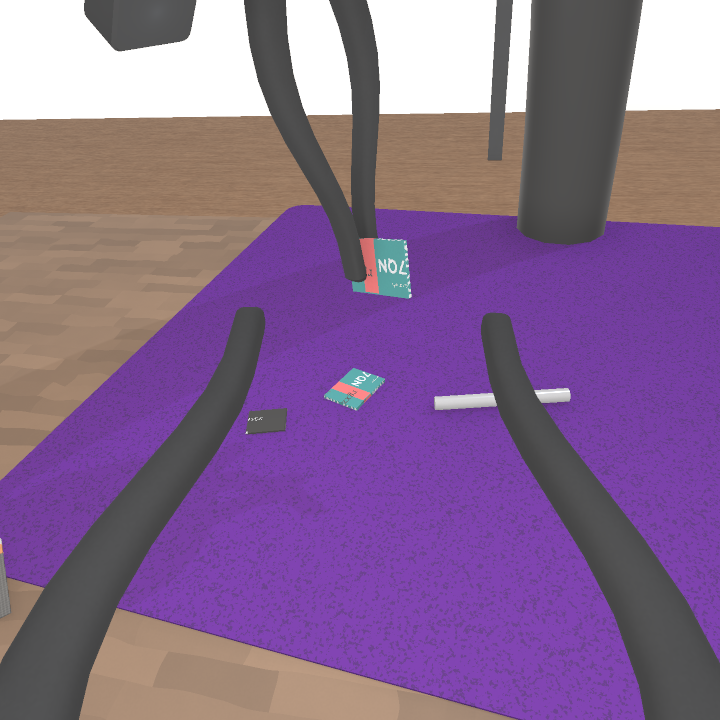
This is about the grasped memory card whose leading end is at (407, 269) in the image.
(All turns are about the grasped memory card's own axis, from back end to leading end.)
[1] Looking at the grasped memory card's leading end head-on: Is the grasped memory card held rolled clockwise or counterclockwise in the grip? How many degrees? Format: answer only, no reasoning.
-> clockwise, 8.7°
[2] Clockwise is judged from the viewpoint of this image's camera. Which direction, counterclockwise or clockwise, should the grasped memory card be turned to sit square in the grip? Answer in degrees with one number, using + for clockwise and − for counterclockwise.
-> -8.7
